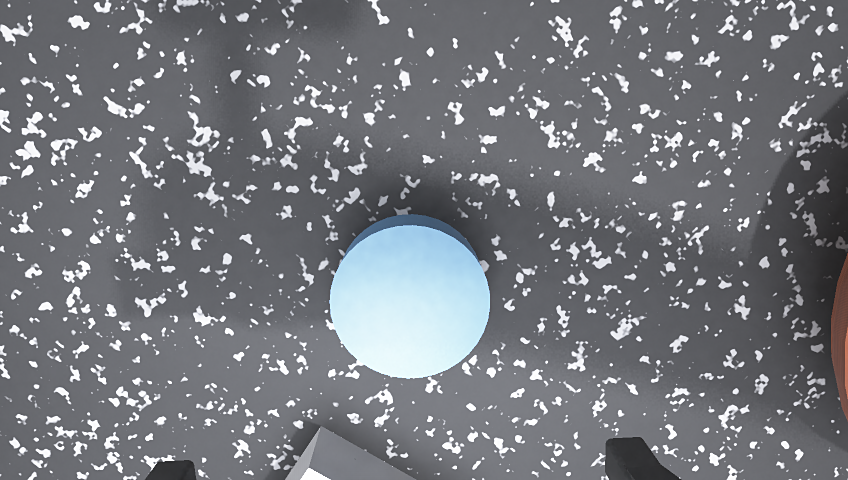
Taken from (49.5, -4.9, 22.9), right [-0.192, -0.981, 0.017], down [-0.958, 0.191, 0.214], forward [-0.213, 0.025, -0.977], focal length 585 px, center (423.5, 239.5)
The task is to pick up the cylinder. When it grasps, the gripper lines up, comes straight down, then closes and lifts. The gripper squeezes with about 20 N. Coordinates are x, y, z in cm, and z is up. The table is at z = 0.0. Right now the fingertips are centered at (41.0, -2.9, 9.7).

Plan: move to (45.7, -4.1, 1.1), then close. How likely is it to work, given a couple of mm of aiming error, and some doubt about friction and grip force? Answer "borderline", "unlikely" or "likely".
unlikely

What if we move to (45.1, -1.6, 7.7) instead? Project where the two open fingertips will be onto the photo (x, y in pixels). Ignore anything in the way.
(138, 307) and (518, 288)

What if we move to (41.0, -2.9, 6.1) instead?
(238, 407) and (568, 390)
